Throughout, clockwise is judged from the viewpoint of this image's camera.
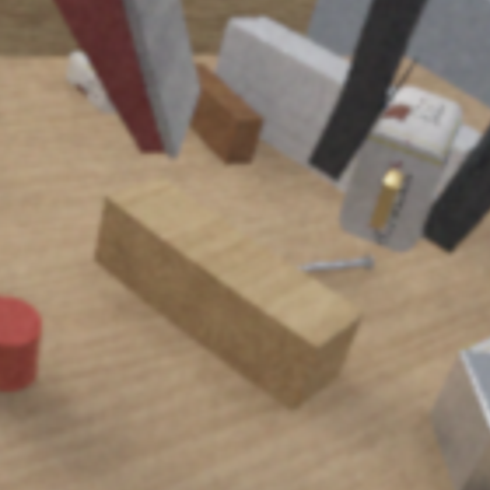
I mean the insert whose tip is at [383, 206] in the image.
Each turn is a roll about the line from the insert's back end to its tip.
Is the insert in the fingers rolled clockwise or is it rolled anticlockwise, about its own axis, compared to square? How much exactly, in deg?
anticlockwise, 13.9°
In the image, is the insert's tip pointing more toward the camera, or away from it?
toward
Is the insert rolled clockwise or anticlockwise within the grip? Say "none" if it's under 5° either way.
anticlockwise
